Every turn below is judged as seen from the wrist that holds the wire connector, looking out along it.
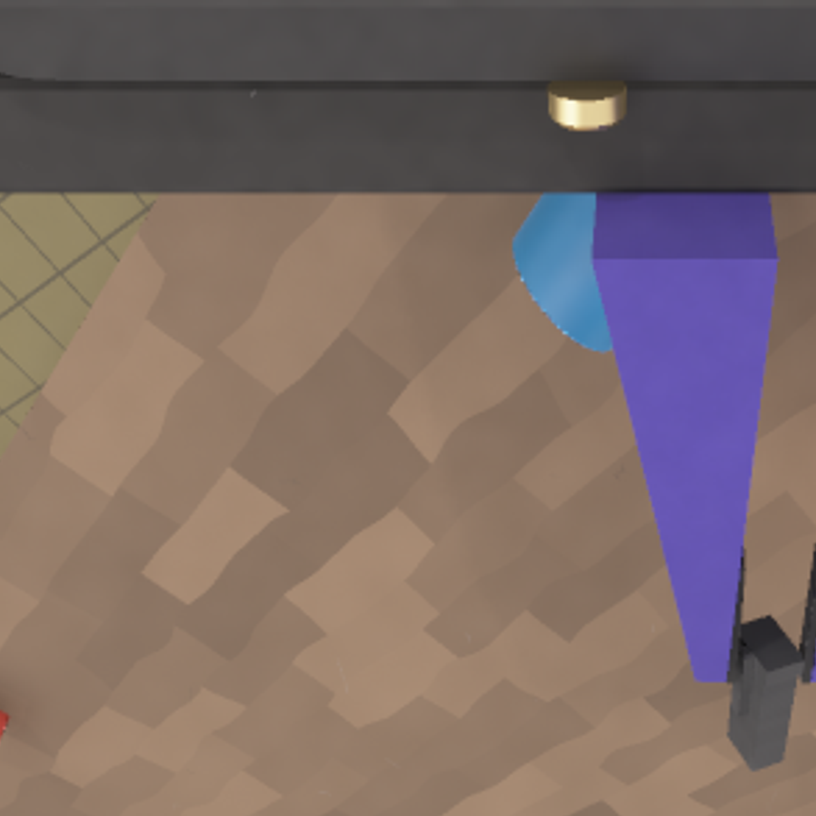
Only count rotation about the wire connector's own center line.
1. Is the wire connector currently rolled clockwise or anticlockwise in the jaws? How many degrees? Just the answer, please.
25 degrees anticlockwise
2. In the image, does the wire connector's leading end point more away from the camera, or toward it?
Away
